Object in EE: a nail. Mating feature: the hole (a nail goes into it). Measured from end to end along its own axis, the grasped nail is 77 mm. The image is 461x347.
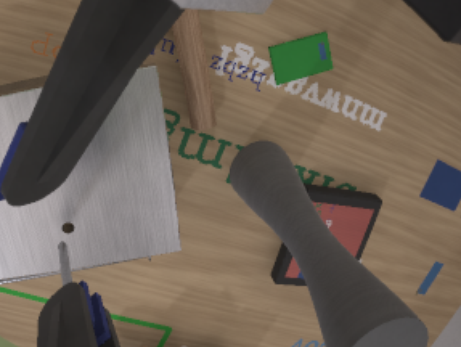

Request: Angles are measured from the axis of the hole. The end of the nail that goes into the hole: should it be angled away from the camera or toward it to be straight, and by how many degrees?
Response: Toward the camera, 10°
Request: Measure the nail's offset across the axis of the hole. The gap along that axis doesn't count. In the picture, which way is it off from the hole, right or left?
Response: left
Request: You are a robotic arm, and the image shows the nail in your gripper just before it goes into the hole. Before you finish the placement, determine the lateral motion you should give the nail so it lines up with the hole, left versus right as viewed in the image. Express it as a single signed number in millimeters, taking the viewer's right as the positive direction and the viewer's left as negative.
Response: +2.1 mm
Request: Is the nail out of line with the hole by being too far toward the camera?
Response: No
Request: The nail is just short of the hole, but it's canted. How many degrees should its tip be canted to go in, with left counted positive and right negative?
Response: -4°
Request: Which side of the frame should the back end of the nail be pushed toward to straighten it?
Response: Left
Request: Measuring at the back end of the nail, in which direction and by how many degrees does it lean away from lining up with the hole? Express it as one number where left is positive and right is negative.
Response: -4°
